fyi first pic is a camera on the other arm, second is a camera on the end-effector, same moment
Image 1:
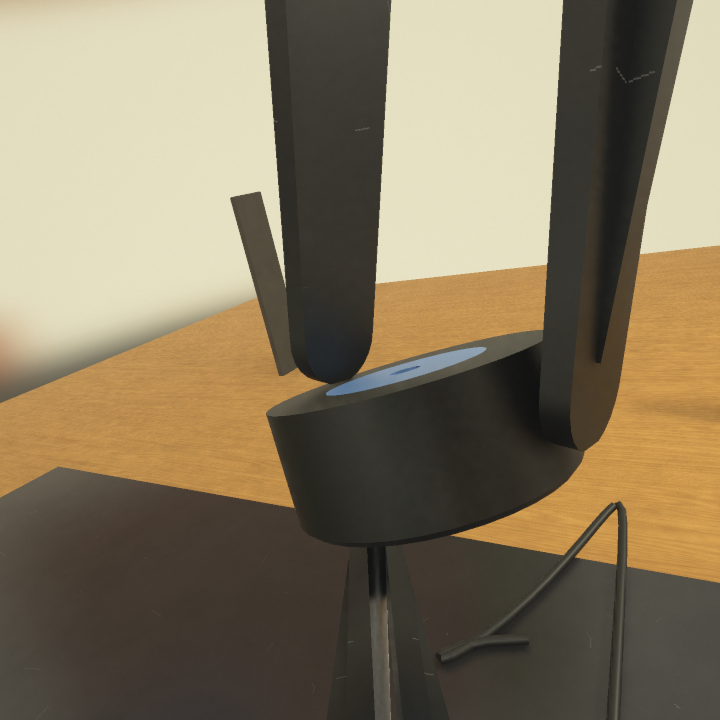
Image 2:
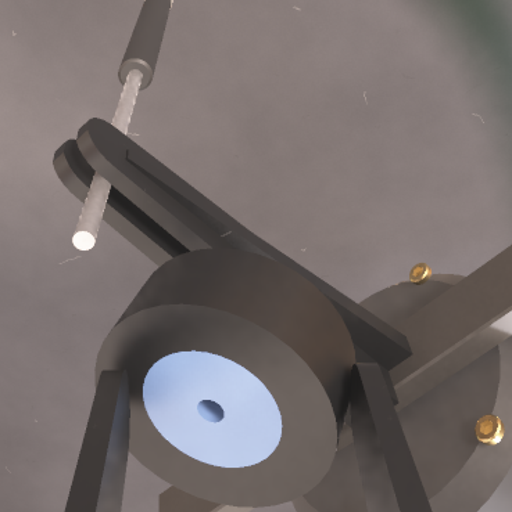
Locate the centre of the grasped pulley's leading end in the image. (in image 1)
(437, 484)
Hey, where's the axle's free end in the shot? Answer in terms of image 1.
(371, 441)
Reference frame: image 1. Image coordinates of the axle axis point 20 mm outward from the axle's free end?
(366, 315)
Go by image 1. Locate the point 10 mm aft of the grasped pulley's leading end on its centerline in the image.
(413, 398)
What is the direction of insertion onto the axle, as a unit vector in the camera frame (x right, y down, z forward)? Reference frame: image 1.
[0.04, 0.96, 0.26]
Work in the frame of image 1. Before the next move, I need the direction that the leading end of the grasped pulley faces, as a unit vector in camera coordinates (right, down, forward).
[0.28, 0.96, 0.05]
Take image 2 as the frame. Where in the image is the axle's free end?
(83, 240)
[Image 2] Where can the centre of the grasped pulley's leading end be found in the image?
(242, 343)
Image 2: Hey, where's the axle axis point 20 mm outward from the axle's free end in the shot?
(54, 333)
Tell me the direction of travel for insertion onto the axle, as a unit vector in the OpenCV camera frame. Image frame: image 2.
[0.00, -0.41, 0.91]
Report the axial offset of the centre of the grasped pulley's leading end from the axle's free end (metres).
0.0053 m
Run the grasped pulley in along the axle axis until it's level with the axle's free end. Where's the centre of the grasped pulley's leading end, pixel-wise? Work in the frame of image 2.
(242, 319)
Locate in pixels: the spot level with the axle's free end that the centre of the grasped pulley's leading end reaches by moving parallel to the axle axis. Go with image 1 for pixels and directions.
(438, 526)
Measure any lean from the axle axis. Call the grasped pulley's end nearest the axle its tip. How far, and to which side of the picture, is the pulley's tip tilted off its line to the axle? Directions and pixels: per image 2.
18° to the right
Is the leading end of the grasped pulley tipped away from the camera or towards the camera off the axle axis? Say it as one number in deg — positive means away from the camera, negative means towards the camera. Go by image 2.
-4
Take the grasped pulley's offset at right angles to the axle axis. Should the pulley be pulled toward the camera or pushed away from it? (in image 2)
pulled
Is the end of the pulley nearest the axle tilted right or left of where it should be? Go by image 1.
right
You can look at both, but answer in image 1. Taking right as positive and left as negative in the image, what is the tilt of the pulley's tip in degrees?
15°
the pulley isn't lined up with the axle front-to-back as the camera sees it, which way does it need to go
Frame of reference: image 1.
back, away from the camera
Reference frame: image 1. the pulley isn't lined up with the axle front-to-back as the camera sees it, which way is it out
forward, toward the camera
